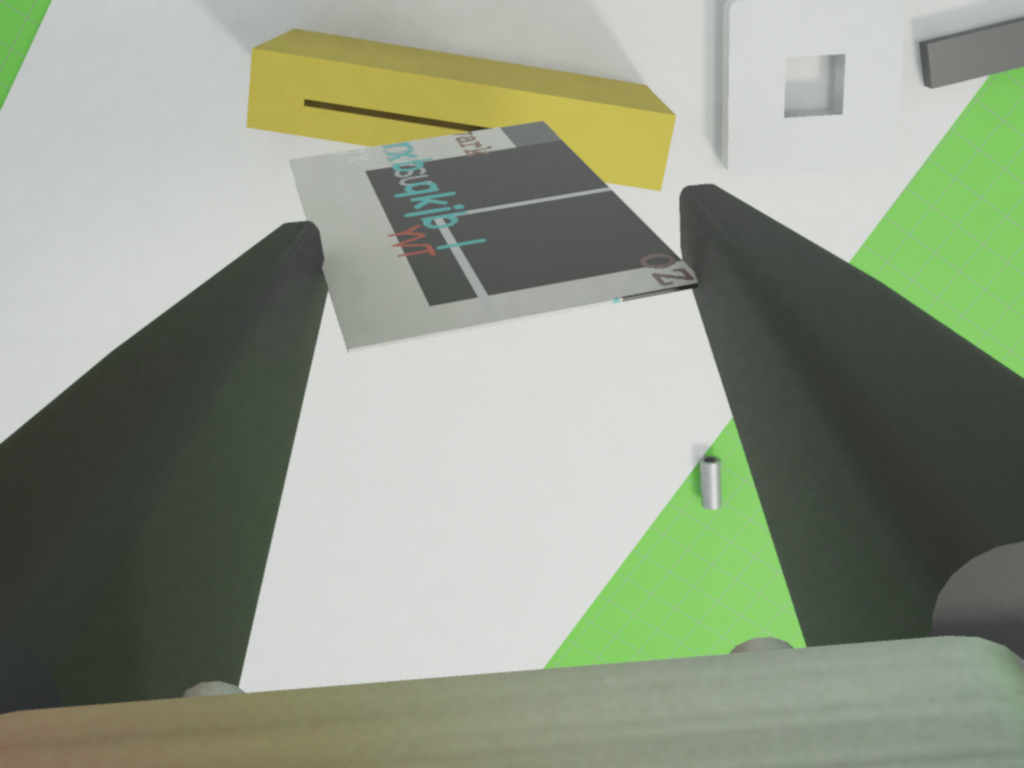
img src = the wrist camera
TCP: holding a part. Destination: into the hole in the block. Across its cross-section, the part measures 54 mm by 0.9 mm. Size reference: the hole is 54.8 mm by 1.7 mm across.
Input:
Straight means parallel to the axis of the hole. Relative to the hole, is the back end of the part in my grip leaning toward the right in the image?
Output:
Yes
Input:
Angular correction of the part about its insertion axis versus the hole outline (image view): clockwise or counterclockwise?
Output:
clockwise
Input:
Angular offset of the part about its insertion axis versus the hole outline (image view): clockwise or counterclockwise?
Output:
counterclockwise
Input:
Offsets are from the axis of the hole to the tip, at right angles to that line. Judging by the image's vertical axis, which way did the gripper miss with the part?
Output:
Up
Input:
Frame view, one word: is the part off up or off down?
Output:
up
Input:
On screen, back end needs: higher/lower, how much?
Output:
Higher, 8°
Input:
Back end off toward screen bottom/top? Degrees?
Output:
Toward screen bottom, 8°
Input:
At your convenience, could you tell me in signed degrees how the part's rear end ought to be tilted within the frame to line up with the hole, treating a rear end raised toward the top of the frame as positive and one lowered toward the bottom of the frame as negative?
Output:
+8°
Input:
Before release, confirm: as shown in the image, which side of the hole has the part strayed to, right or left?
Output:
Right
